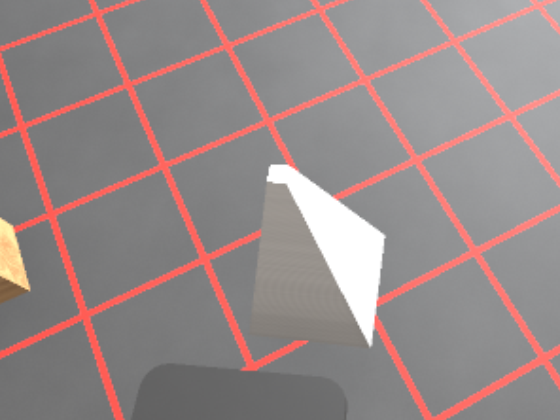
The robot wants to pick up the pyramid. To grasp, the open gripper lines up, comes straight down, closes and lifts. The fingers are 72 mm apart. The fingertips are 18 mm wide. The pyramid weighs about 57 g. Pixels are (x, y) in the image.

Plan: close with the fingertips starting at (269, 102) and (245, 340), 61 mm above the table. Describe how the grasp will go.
It's held firmly, and lifts cleanly.
